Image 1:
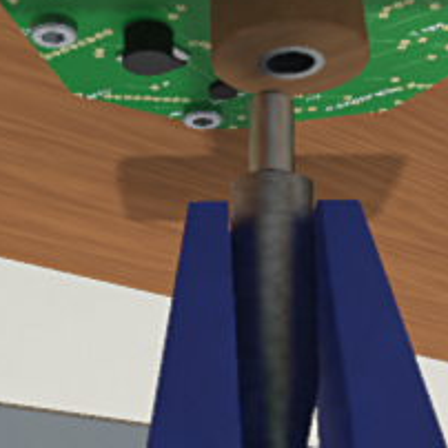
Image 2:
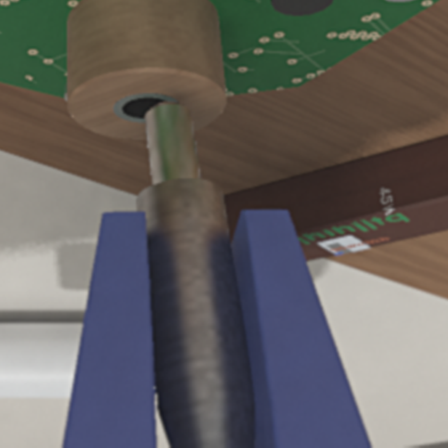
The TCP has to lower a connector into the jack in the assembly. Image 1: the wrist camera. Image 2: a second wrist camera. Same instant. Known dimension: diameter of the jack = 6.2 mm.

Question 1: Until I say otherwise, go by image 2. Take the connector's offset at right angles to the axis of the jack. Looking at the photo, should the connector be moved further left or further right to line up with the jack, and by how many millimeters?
Further left, 2.5 mm

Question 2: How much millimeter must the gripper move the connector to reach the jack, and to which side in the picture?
2.5 mm to the left

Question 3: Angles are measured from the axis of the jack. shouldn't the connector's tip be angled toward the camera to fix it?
yes

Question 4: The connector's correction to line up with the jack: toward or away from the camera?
Away

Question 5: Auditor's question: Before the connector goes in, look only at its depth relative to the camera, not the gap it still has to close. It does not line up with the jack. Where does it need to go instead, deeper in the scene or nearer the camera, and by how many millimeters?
Deeper in the scene, 4.1 mm

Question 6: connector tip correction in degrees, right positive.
4

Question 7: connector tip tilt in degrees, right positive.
-4

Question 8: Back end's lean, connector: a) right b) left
a
